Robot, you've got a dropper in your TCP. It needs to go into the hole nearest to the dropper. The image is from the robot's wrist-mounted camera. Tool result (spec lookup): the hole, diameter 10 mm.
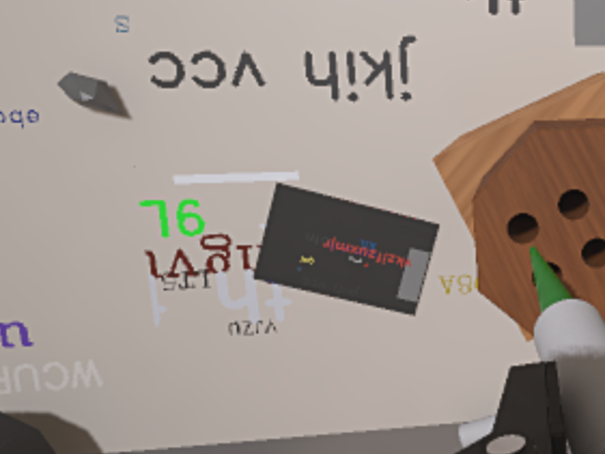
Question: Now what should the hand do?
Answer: Swing the dropper's rear end 8° left and 8° up in the image, pivoting on its leading end. Move the dropper 2.7 mm left and 2.3 mm down in the image. Then guide it straight in.
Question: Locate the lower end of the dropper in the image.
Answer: [532, 249]
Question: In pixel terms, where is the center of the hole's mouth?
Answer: [523, 228]
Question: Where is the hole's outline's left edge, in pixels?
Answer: [506, 229]
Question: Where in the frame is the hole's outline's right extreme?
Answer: [539, 228]
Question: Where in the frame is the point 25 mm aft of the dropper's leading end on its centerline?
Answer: [549, 288]
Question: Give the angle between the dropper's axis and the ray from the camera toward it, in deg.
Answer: 23°
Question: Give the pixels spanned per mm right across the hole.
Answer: 3.2
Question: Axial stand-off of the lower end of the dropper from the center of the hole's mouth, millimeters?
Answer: Can't tell exactly when looking along the axis: probably 18 to 42 mm. A side view would help.
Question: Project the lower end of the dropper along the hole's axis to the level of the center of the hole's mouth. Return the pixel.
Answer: [531, 221]
